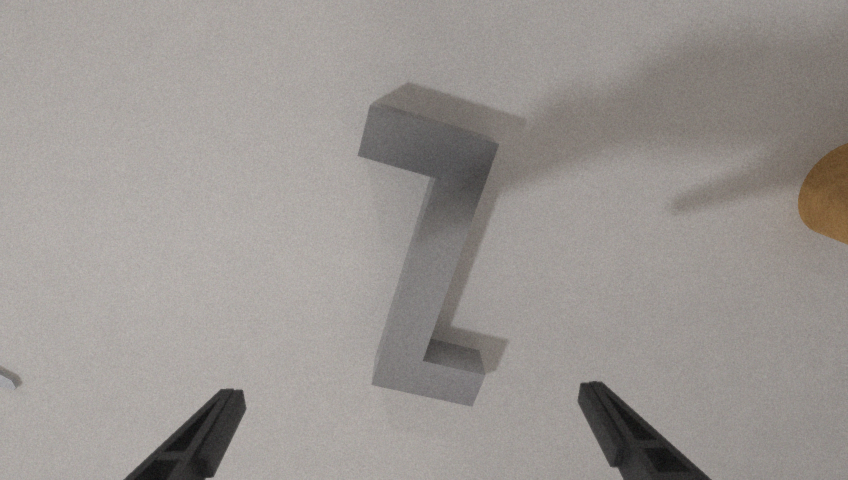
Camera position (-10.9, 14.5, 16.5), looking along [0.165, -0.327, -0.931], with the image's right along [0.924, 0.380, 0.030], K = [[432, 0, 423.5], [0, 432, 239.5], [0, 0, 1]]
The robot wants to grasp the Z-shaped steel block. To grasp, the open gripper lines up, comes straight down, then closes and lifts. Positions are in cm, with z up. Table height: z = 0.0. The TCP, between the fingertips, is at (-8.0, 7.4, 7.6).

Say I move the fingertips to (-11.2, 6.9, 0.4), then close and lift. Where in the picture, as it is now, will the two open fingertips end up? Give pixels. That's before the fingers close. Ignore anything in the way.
(225, 258) and (438, 255)

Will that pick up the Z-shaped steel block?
No.

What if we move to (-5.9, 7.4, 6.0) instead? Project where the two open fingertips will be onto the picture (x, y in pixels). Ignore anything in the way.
(333, 380) and (617, 374)
